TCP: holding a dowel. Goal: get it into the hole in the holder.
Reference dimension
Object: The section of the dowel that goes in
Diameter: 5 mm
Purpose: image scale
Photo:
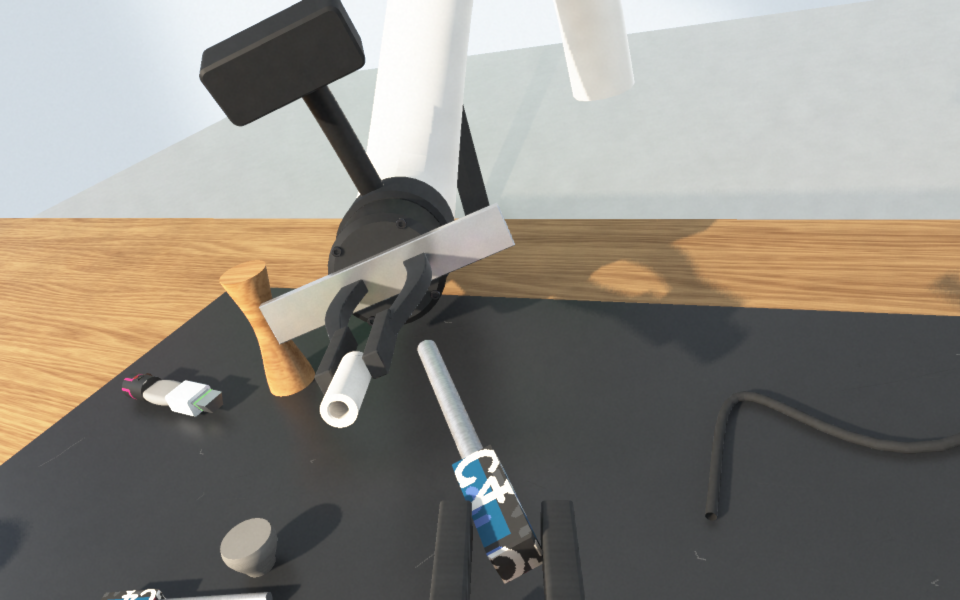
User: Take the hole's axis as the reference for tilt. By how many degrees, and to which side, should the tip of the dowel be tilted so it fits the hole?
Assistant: 20° to the right
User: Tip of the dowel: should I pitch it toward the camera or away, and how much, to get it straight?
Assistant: Away, 2°
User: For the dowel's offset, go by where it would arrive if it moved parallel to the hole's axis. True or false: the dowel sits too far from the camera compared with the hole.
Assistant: False
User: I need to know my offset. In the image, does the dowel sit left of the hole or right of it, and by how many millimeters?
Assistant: Right of it, 17.8 mm
